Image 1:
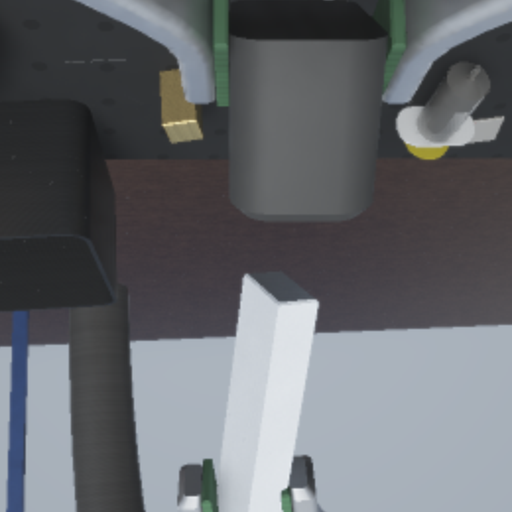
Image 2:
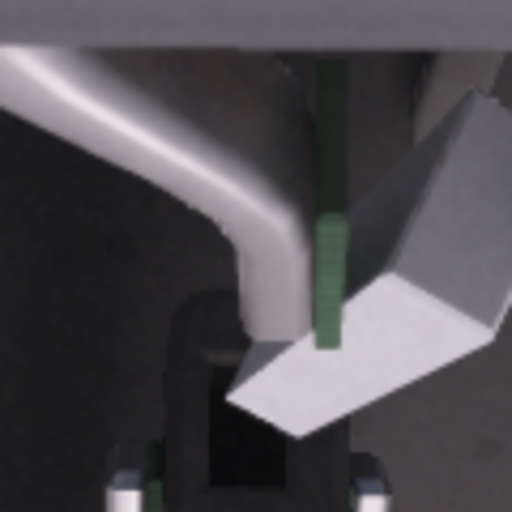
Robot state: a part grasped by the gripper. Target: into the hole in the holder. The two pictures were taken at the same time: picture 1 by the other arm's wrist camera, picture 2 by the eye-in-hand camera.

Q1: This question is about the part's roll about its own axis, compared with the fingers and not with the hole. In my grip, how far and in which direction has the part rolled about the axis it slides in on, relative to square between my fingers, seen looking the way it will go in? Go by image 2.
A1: 27° clockwise
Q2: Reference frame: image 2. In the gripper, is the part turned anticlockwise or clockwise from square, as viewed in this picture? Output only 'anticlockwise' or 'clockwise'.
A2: clockwise
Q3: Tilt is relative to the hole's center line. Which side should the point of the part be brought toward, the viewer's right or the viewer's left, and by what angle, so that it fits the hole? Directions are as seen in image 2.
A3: The viewer's right, 7°
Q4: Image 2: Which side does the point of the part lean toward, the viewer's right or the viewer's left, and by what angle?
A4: The viewer's left, 7°
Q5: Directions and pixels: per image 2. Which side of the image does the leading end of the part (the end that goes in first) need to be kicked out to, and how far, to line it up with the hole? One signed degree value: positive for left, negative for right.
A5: -7°
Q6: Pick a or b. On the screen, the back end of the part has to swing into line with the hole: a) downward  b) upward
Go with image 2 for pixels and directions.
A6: b
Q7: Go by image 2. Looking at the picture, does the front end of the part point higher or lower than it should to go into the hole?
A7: higher
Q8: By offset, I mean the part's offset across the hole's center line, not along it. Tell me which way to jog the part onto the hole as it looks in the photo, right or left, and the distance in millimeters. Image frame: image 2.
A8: Left, 3.4 millimeters
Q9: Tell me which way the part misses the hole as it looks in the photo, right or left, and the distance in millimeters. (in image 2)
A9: Right, 3.4 millimeters
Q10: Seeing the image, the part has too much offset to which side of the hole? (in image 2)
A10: The right
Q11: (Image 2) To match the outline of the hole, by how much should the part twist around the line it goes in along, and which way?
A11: Anticlockwise, 25°.
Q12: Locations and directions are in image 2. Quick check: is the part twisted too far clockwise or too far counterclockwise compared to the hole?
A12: clockwise
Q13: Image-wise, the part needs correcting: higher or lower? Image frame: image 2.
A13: Lower
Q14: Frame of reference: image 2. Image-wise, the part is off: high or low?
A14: High
